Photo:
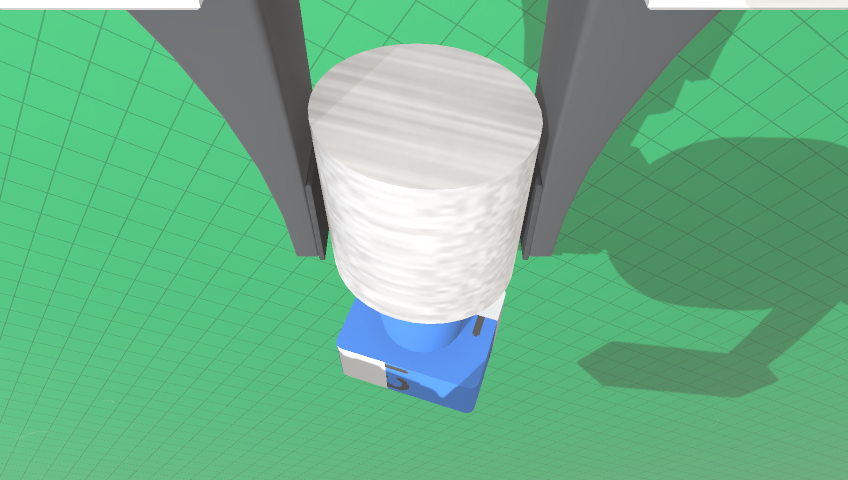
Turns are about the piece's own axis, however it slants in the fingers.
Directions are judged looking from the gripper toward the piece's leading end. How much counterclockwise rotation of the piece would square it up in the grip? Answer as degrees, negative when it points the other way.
18.4
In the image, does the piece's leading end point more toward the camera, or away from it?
Away
